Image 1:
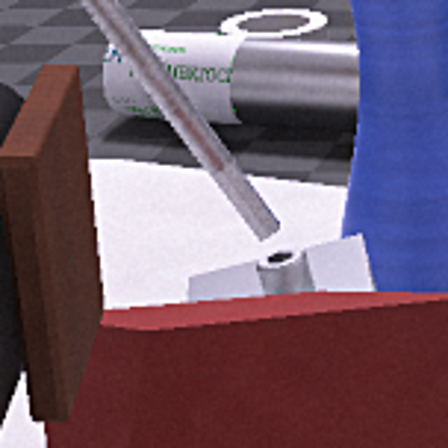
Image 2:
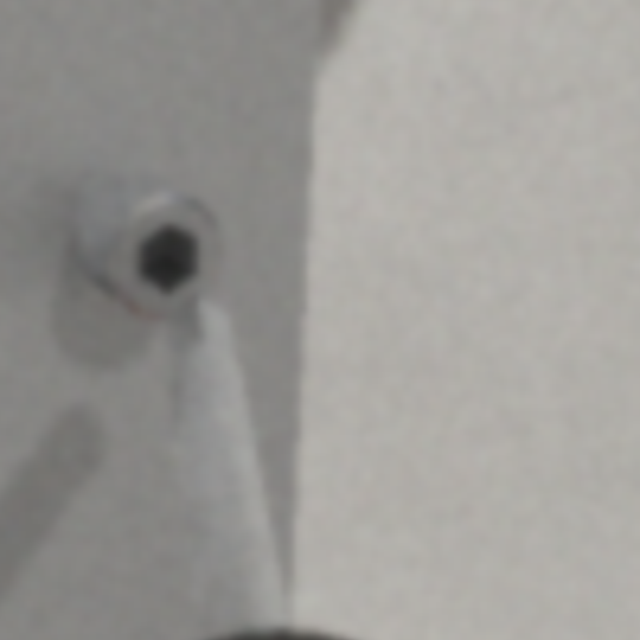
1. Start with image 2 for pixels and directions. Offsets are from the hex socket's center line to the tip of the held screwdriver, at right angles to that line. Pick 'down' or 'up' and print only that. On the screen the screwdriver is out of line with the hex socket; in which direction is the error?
down
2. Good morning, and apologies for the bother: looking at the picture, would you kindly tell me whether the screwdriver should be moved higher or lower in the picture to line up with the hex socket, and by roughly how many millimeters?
Higher, by 2 mm
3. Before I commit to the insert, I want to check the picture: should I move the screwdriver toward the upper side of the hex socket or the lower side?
Move it toward the upper side in the picture.
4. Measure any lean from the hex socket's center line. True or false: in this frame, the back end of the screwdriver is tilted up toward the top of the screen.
True
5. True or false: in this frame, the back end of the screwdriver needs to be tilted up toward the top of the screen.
False
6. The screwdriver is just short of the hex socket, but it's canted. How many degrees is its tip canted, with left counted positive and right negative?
-21°
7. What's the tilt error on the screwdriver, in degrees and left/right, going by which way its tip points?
21° right
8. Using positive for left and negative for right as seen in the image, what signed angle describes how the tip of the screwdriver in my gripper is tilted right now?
-21°
